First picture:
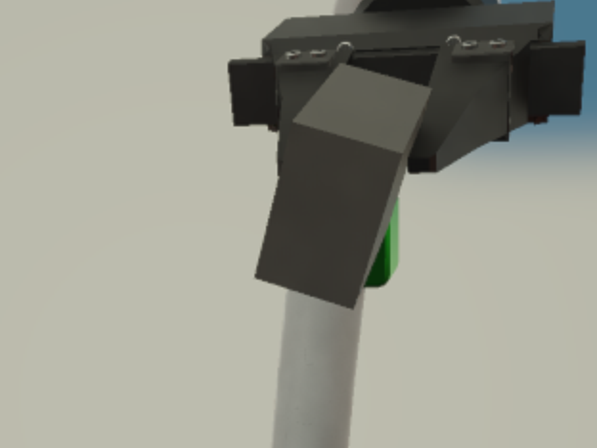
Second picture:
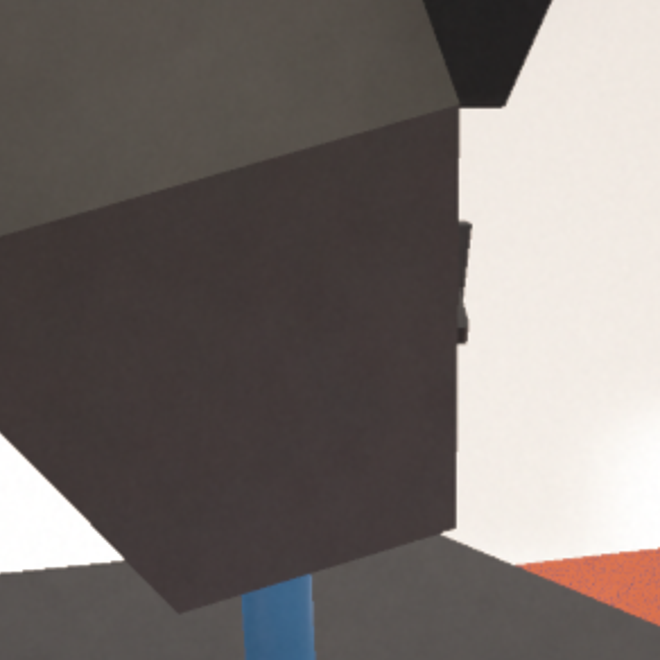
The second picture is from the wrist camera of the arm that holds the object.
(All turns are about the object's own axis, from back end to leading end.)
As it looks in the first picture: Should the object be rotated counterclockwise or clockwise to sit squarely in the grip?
counterclockwise

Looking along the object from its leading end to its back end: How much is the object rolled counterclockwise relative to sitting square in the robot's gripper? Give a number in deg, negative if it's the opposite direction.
-17.8
